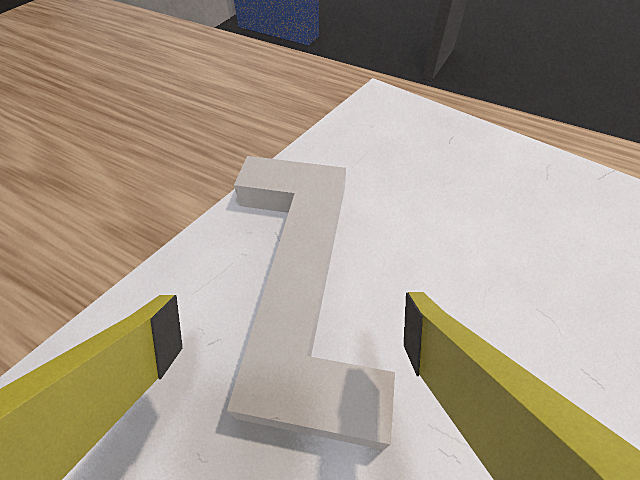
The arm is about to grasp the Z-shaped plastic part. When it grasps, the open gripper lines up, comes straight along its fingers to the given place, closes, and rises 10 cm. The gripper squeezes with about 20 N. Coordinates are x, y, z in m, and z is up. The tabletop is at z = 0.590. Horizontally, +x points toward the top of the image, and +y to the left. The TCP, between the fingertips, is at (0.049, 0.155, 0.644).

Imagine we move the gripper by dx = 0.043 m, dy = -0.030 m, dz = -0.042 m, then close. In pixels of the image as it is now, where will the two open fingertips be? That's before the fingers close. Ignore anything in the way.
(286, 275) and (437, 273)

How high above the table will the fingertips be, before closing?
0.012 m

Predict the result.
A finger hits the Z-shaped plastic part on the way in.
